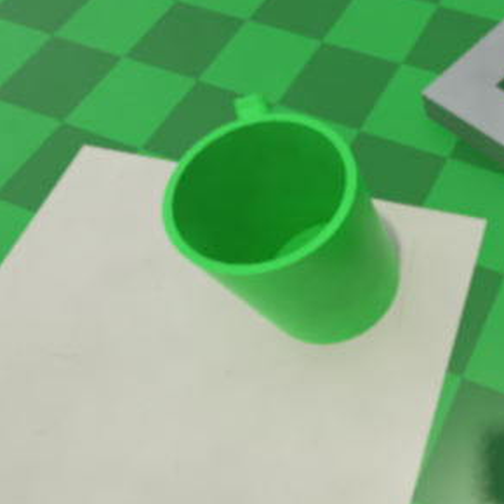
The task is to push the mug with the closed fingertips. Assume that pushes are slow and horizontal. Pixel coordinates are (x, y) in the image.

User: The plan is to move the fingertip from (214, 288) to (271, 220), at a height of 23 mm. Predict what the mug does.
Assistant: It slides, and turns clockwise by about 15° (seen from above).
